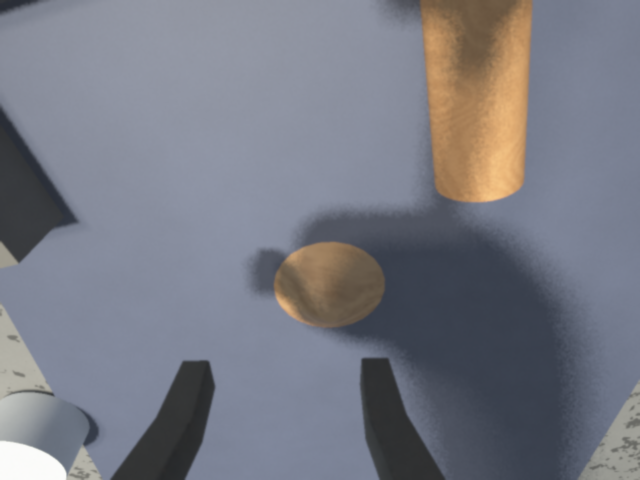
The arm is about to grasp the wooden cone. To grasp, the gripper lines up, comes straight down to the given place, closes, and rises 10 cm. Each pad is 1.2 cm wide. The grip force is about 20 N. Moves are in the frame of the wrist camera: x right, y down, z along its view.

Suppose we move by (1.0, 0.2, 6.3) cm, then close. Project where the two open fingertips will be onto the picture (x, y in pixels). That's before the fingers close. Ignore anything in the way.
(273, 332) and (369, 330)

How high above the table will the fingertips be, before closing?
0.9 cm

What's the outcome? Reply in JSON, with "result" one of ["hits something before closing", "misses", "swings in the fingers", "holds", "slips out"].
{"result": "slips out"}

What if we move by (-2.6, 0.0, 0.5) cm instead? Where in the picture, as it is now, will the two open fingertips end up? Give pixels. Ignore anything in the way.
(128, 368) and (269, 366)

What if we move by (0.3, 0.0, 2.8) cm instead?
(243, 348) and (362, 346)
